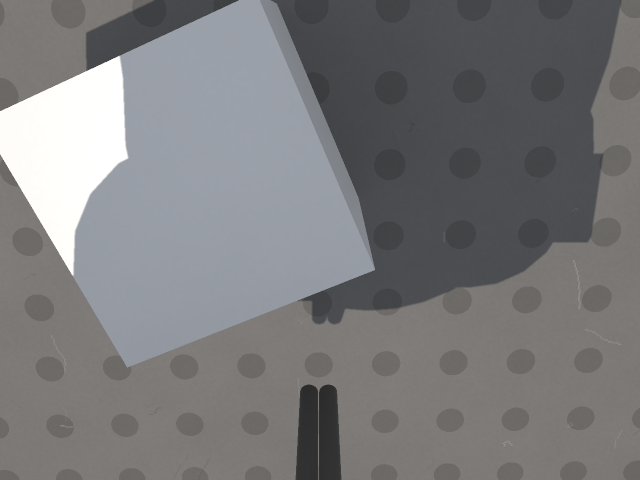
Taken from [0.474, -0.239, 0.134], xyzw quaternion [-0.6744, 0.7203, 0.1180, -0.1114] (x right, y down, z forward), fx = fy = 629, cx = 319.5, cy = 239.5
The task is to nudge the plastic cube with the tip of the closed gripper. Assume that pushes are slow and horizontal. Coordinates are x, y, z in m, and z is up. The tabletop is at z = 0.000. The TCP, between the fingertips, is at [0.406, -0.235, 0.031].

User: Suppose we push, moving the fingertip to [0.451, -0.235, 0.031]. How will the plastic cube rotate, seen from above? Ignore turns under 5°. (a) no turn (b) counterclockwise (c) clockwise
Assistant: b
